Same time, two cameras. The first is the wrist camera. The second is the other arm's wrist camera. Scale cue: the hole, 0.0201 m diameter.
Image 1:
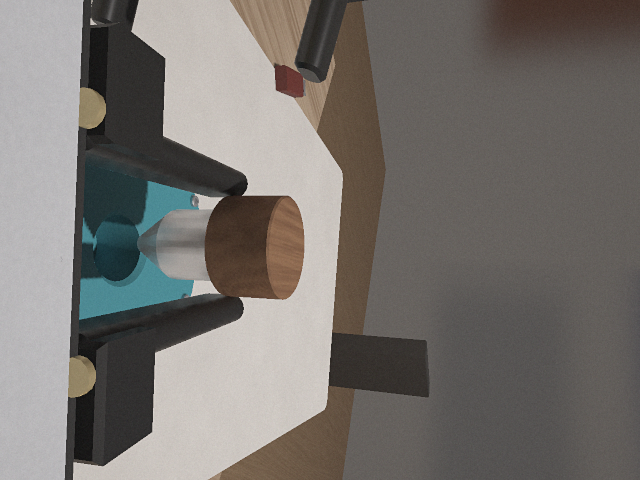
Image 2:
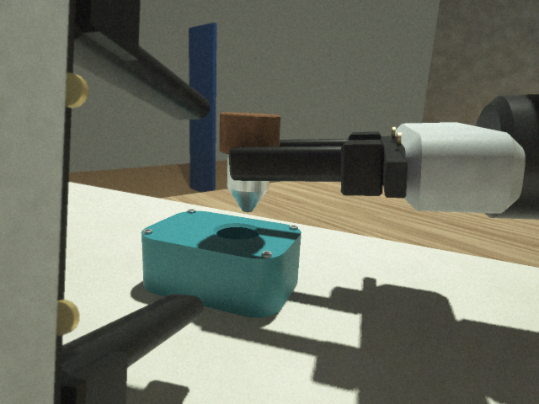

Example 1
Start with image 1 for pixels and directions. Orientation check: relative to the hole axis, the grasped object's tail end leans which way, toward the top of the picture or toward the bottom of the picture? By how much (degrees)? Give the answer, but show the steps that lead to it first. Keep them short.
Tip at (142, 243)
30 mm back along its center line: (238, 246)
If it were straight, that would be at (238, 246)
The difference has a component of 0.0 px toward the top of the picture
At about 3.78 px/mm, that's 0.0 / 3.78 = 0.0 mm
Its tail end leans asin(0.0 / 30) = 0° that way
Final answer: 0°
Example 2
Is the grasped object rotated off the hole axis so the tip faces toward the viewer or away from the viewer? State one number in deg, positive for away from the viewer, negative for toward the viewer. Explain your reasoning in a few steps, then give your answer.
If it were straight, the grasped object would be seen about 52° from end-on
It's seen about 52° from end-on
Its tail end leans 52 - 52 = 0°
Final answer: 0
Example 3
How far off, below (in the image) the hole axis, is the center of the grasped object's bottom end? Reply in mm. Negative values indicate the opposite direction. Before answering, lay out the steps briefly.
Tip at (142, 243), hole at (122, 248)
Gap along the axis ≈ 11.1 mm
Pushed straight in, it lands at (110, 242)
Its miss has a component of 5.4 px toward the top of the picture
Scale that way ≈ 3.38 px/mm
Offset = 5.4 / 3.38 = 1.6 mm
Final answer: -1.6
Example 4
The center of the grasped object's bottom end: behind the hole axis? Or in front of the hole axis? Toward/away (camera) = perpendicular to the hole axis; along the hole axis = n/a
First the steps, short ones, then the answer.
Image 1: tip at (142, 243), hole at (122, 248)
Image 2: tip at (247, 210), hole at (237, 230)
Let g be the gap along the axis, d the offset away from image 1's camera, and s the offset downward in image 1
s ≈ -1.6 mm
In image 1 it looks 5.1 mm out along the axis: 0.76 g + 0.65 d = 5.1
In image 2 it looks 4.4 mm across the axis (right is positive): -0.94 d + 0.33 s = 4.4
Solving: g = 11.2 mm, d = -5.2 mm
Final answer: In front
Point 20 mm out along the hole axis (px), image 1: (180, 250)
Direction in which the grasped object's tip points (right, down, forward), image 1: [-0.96, -0.02, 0.28]
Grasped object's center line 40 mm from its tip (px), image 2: (250, 123)
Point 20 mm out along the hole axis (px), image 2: (238, 190)
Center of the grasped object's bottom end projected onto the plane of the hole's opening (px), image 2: (246, 233)
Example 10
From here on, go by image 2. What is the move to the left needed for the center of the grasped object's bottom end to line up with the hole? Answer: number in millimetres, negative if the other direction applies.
4.4
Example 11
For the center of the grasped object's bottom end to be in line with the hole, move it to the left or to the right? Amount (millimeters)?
Left, 4.4 mm
